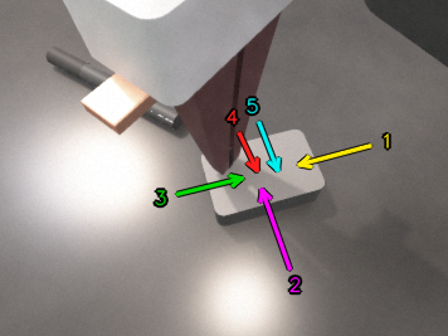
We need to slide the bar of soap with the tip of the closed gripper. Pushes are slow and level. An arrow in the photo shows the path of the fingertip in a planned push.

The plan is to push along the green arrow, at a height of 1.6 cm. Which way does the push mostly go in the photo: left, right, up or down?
right

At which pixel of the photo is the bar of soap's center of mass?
(260, 176)

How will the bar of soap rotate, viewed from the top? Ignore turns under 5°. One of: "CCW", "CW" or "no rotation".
no rotation
